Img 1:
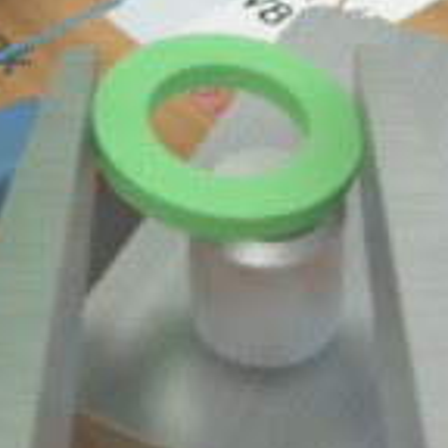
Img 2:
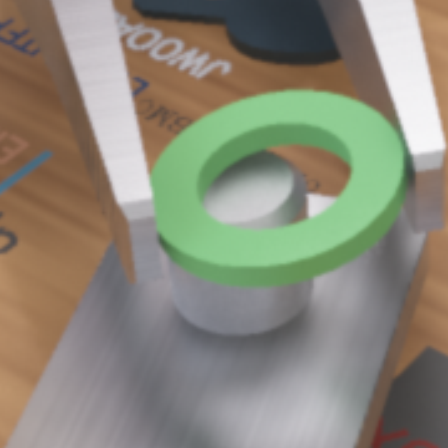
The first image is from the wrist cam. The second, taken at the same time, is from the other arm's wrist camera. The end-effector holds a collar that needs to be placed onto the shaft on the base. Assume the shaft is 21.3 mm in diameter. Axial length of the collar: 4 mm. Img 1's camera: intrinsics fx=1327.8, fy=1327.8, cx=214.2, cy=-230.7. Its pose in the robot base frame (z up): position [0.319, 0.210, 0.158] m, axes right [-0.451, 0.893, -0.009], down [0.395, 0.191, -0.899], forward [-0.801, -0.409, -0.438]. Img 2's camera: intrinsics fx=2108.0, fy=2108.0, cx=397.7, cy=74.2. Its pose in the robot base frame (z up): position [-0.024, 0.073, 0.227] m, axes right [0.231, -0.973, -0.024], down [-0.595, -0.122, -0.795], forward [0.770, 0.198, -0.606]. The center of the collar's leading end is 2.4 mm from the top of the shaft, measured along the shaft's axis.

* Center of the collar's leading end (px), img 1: (224, 140)
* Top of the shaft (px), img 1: (266, 193)
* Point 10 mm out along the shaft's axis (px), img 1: (267, 134)
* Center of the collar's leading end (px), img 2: (279, 196)
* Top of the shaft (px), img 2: (233, 183)
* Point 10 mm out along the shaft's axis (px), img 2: (228, 129)
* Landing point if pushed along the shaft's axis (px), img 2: (280, 209)
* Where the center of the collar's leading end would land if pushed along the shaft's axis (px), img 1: (224, 154)
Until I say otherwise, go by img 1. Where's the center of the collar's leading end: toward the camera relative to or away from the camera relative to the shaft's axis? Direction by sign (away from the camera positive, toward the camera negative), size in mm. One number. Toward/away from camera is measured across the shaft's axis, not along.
7.4
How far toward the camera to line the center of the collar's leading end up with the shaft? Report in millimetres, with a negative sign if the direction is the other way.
7.4
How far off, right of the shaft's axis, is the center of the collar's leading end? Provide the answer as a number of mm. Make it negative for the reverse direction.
-5.7
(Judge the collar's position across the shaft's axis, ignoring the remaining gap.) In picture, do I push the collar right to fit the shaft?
Yes
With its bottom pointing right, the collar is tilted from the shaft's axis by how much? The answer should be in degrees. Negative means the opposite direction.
-7
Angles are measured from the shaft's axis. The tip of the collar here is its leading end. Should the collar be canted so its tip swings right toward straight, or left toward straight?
Right
